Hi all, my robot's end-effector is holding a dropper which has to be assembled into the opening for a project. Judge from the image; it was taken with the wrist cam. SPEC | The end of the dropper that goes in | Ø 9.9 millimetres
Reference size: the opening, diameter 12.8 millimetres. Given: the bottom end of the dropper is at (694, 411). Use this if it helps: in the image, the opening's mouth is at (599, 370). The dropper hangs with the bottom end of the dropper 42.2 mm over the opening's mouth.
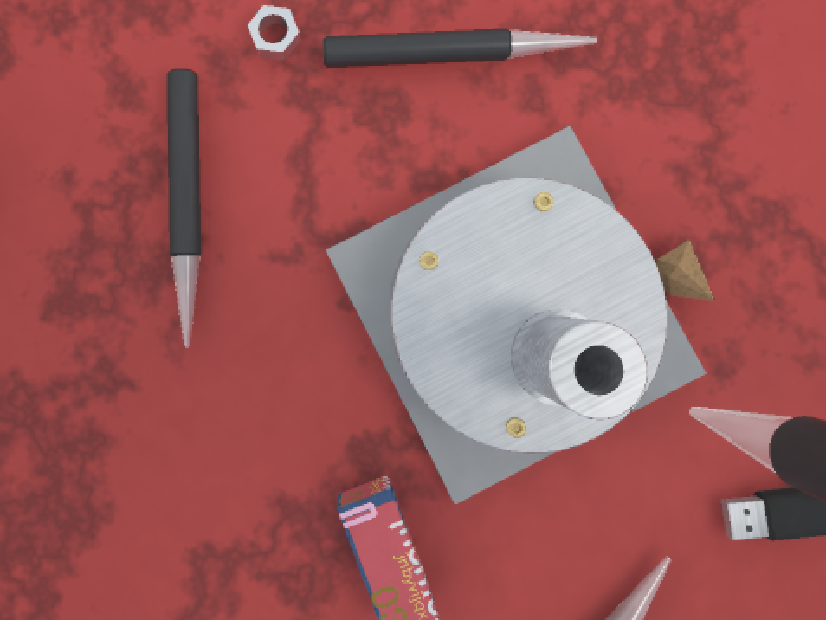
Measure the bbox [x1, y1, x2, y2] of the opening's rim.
[574, 345, 623, 395]

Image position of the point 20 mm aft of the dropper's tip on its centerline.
(756, 434)

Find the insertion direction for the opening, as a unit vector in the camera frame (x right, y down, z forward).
[0.01, 0.08, 1.00]

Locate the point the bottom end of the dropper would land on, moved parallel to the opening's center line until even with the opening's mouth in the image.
(610, 382)

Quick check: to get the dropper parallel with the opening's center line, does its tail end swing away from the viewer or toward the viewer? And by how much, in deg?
0°

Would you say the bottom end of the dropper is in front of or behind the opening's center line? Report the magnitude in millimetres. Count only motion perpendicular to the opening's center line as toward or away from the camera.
3.7 mm behind

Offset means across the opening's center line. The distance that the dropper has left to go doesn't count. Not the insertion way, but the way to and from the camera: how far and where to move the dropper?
3.7 mm closer to the camera
